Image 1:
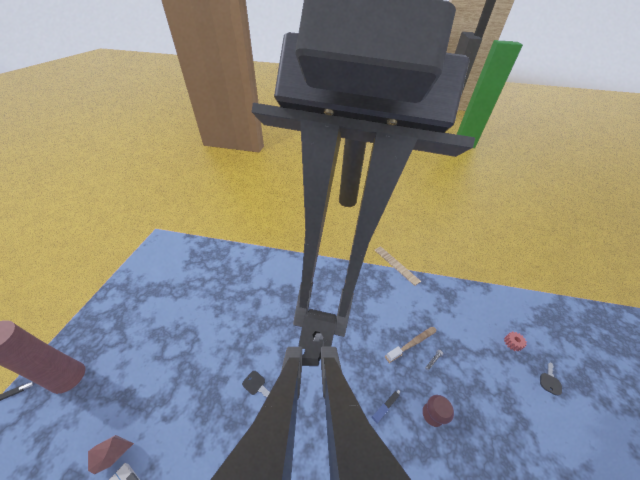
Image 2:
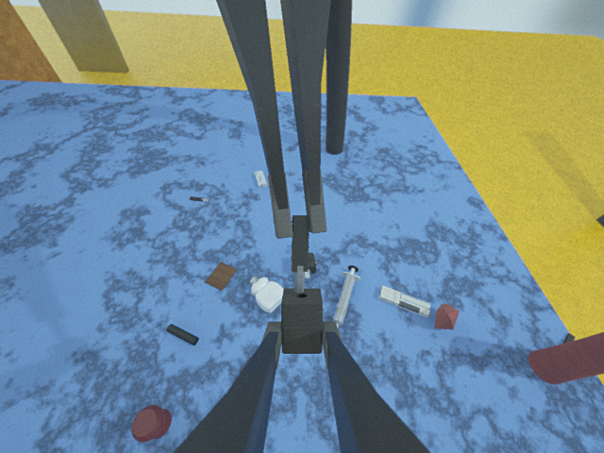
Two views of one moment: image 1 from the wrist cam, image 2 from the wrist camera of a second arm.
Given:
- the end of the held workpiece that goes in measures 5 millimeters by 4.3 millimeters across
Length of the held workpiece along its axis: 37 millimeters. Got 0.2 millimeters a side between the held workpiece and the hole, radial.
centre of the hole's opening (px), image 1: [316, 335]
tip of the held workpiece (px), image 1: [319, 337]
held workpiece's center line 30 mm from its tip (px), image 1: [311, 356]
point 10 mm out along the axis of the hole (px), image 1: [315, 341]
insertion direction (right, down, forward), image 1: [0.08, 0.06, 1.00]
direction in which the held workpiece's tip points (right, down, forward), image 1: [0.10, 0.07, 0.99]
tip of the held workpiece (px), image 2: [298, 291]
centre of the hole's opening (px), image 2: [301, 295]
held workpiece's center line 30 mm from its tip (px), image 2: [300, 229]
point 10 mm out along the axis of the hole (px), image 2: [301, 275]
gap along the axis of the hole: 2 mm
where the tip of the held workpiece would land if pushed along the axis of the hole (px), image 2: [298, 295]
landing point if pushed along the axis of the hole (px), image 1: [319, 336]
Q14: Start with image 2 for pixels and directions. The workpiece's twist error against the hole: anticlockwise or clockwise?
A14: The twist error is anticlockwise.
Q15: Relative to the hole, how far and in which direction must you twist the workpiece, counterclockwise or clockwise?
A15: Twist it 11° clockwise.
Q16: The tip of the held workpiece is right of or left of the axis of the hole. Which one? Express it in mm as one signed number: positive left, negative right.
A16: 1
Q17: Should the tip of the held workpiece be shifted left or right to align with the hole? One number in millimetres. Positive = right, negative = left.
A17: 1
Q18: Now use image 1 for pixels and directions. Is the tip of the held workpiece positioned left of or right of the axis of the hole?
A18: right
